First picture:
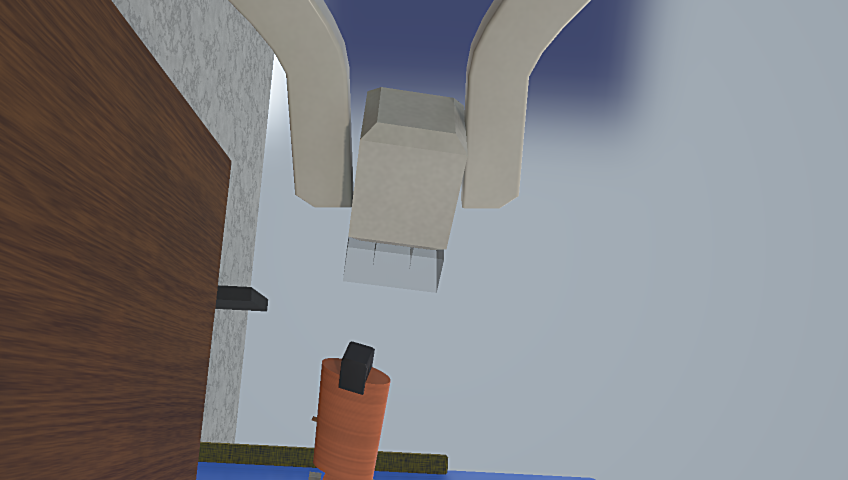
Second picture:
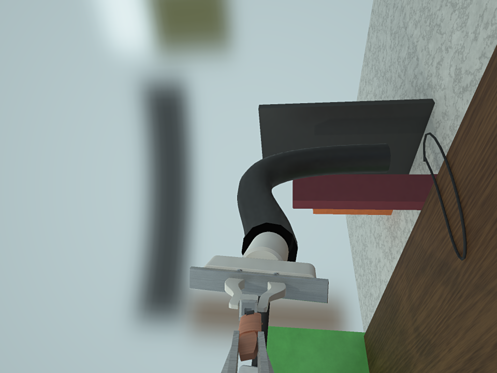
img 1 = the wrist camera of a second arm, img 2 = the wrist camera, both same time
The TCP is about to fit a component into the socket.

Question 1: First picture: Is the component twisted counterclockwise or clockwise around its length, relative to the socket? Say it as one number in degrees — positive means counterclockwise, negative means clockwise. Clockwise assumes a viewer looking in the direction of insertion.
13
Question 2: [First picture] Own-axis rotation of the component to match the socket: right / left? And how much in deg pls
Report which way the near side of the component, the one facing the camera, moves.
13° right
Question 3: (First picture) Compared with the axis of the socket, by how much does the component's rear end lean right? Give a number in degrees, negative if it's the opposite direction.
1
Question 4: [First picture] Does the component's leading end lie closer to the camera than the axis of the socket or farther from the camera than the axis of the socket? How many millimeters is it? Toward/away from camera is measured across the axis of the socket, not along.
7.5 mm farther
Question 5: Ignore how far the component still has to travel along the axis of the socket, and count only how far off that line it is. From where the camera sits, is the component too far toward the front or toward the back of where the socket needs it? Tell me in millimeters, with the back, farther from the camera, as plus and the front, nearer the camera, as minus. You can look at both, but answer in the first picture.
+7.5 mm
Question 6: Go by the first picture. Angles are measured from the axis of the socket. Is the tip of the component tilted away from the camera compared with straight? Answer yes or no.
no
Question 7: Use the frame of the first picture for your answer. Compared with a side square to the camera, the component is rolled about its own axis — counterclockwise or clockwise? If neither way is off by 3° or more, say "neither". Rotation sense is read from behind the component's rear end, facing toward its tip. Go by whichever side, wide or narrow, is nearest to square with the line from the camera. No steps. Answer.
counterclockwise
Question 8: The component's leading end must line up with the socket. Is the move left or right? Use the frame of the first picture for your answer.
right
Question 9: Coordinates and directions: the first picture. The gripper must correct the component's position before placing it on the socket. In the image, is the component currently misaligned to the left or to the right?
To the left
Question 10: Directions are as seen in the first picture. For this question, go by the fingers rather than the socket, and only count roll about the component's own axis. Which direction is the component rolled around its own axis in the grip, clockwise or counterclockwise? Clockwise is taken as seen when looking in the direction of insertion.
counterclockwise
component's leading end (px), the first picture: [358, 352]
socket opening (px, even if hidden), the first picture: [392, 257]
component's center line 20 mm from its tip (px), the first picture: [349, 421]
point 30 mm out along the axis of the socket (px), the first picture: [368, 394]
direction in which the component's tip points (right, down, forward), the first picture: [0.15, -0.76, -0.63]
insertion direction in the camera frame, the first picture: [0.16, -0.78, -0.60]
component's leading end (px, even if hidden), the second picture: [251, 314]
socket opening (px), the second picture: [247, 311]
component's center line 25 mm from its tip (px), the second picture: [249, 327]
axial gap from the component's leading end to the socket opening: 28.3 mm
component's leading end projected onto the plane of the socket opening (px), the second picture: [251, 301]
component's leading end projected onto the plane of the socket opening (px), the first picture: [377, 224]
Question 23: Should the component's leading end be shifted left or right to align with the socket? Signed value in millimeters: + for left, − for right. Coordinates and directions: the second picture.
2.2
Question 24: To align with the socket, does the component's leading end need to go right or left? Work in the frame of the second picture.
left
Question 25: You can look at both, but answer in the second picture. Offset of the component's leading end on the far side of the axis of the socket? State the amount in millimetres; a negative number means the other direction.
-7.7
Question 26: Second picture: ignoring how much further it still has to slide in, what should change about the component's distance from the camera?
make it farther
